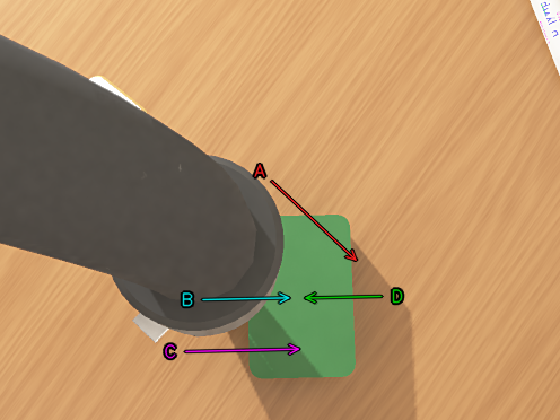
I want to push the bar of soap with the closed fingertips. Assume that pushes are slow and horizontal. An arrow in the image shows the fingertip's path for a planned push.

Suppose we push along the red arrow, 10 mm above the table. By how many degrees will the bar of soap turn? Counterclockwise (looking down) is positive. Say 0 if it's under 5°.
-32
